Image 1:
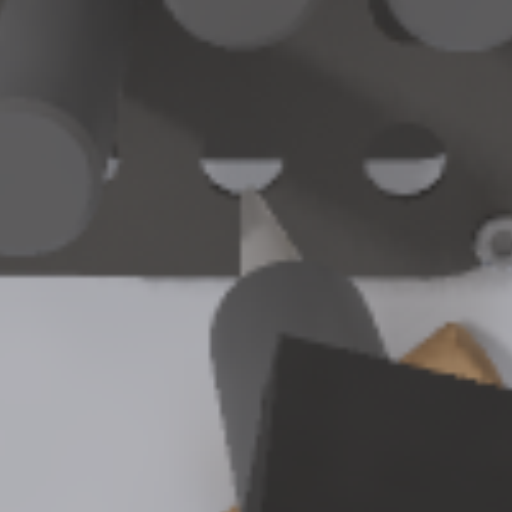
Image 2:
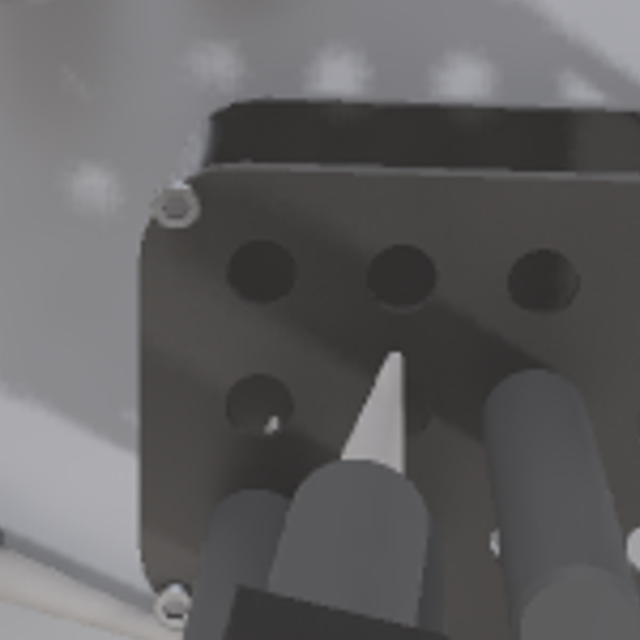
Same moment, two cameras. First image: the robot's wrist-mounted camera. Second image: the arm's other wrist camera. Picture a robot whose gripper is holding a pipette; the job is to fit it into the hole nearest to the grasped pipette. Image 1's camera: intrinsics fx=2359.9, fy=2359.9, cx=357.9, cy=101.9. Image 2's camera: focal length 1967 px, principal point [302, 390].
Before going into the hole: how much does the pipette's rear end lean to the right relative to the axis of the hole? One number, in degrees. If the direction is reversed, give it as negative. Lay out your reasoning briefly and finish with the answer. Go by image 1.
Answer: Tip at [249, 194]
30 mm back along its center line: [274, 277]
If it were straight, that would be at [248, 293]
The difference has a component of 25.3 px to the right
At about 10.52 px/mm, that's 25.3 / 10.52 = 2.4 mm
Its rear end leans asin(2.4 / 30) = 5° that way, so its tip points to the left
Final answer: 5
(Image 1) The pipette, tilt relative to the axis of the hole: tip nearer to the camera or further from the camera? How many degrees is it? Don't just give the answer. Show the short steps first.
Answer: Tip at [249, 194]
30 mm back along its center line: [274, 277]
If it were straight, that would be at [248, 293]
The difference has a component of 15.8 px nearer to the camera
At about 9.87 px/mm, that's 15.8 / 9.87 = 1.6 mm
Its rear end leans asin(1.6 / 30) = 3° that way, so its tip points further from the camera
Final answer: 3 degrees further
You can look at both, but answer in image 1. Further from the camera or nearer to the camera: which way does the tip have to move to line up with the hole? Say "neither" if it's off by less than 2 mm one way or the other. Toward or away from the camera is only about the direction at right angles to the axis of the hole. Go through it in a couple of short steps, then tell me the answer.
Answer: Image 1: tip at [249, 194], hole at [242, 160]
Image 2: tip at [395, 357], hole at [402, 279]
Let g be the gap along the axis, d the offset away from image 1's camera, and s the offset to the right in image 1
s ≈ 0.9 mm
In image 1 it looks 3.7 mm out along the axis: 0.3 g + 0.95 d - 0.01 s = 3.7
In image 2 it looks 9.9 mm out along the axis: 0.27 g - 0.96 d - 0.07 s = 9.9
Solving: g = 23.9 mm, d = -3.7 mm
Final answer: further
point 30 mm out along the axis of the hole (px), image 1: [240, 246]
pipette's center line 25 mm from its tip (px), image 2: [377, 435]
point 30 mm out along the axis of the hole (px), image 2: [403, 345]
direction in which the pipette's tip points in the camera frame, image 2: [0.12, -0.37, 0.92]
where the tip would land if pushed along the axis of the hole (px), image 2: [394, 304]
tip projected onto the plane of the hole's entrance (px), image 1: [250, 130]
